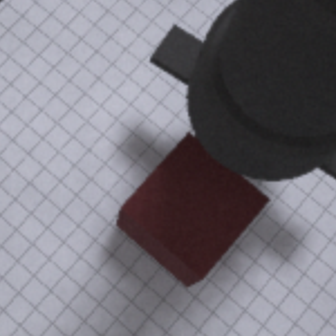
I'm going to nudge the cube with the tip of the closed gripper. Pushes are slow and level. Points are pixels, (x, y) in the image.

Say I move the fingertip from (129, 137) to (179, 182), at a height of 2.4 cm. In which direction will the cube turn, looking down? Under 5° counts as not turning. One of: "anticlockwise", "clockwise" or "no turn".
clockwise
